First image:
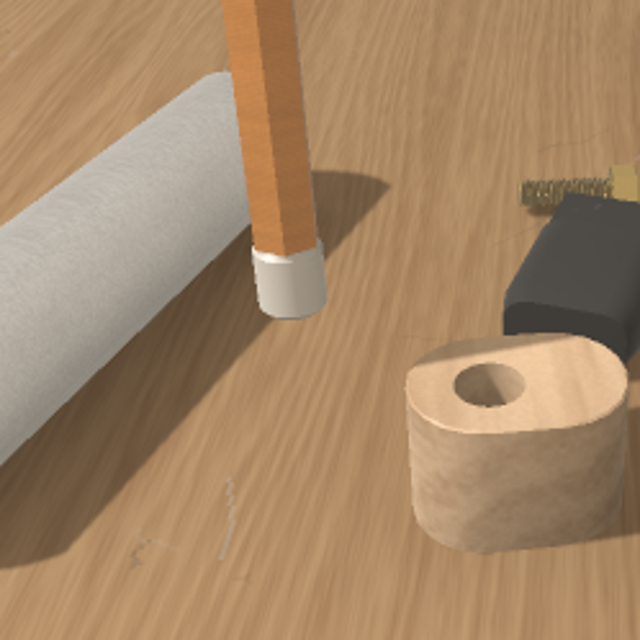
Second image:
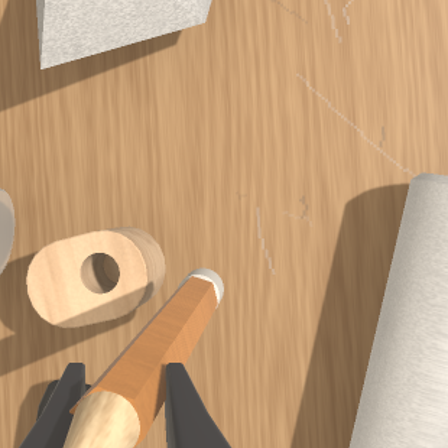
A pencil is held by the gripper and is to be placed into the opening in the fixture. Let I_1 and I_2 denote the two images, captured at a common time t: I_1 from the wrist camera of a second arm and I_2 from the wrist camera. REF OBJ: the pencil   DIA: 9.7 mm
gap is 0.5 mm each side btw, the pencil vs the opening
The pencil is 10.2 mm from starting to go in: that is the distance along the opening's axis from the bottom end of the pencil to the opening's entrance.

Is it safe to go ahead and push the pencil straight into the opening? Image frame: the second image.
No. Tilt the pencil's tail end 3.9 deg up in the image, pivoting on its leading end. Move the pencil 28.6 mm left and 1.6 mm up in the image. Then push it straight in.
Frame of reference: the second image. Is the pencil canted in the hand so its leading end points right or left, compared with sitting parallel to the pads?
right
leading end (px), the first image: (294, 306)
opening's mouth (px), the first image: (489, 384)
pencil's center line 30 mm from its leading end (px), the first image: (271, 108)
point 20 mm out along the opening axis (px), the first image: (487, 268)
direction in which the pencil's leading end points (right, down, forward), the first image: [-0.02, 0.84, 0.54]
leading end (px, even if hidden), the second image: (203, 287)
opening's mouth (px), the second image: (99, 273)
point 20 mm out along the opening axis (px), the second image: (75, 282)
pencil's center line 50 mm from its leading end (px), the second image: (163, 344)
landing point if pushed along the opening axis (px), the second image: (209, 282)
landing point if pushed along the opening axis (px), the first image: (301, 364)
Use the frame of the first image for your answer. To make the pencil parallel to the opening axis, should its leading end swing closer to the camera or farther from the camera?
farther
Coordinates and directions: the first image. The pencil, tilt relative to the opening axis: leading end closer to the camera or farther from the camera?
closer
